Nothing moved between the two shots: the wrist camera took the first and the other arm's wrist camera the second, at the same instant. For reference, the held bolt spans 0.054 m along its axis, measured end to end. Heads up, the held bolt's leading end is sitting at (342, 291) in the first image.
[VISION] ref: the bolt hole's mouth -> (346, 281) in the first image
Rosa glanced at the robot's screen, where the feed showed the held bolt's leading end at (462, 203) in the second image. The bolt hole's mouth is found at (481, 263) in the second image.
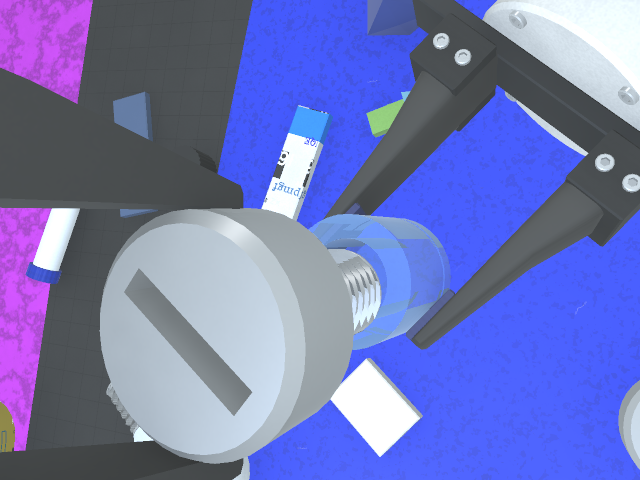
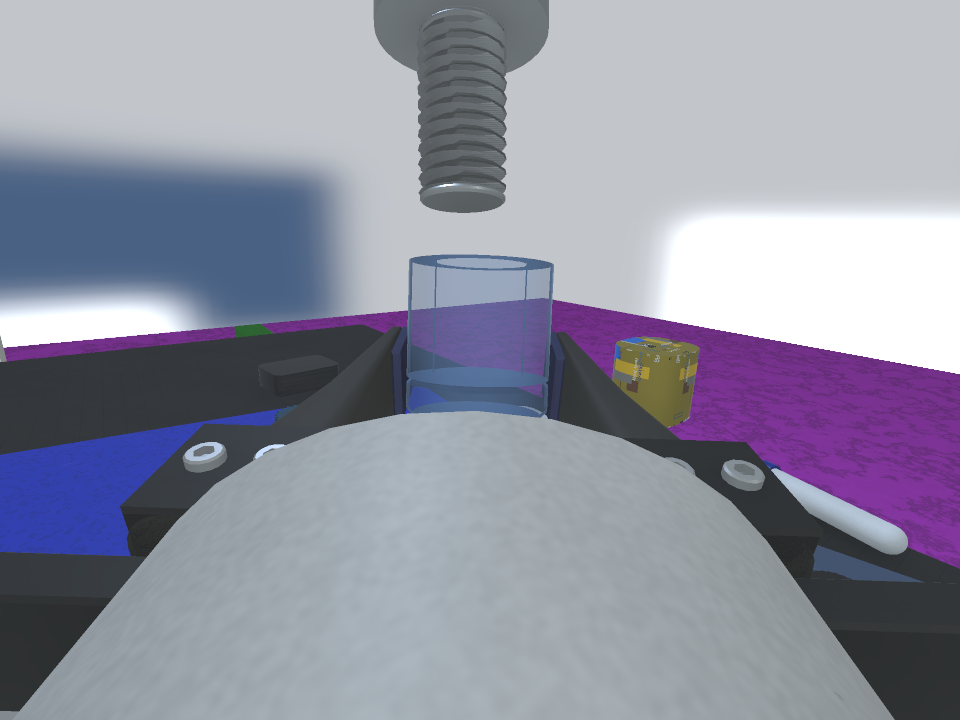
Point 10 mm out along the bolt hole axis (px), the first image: (328, 284)
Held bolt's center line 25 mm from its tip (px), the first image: (285, 308)
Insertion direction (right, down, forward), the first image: [0.46, 0.00, 0.89]
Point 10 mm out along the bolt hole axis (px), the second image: (483, 219)
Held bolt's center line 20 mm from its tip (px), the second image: (462, 111)
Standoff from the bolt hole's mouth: 13 mm
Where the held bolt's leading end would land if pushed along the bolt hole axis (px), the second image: (461, 261)
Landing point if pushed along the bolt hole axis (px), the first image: (365, 287)
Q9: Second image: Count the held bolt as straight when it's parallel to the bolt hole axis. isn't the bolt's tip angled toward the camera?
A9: yes
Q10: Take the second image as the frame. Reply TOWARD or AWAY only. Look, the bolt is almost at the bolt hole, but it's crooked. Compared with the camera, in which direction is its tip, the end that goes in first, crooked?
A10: TOWARD
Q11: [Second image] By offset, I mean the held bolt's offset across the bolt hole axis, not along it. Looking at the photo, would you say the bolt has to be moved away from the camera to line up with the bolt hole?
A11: Yes
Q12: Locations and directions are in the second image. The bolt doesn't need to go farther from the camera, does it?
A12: Yes, it does.
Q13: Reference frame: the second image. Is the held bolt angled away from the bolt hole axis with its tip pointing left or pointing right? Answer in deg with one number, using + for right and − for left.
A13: +2
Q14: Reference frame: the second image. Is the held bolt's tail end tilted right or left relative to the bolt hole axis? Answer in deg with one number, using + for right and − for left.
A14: -2
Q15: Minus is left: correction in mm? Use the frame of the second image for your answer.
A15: 5 mm
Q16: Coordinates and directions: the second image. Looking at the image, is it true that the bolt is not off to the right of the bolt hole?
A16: Yes
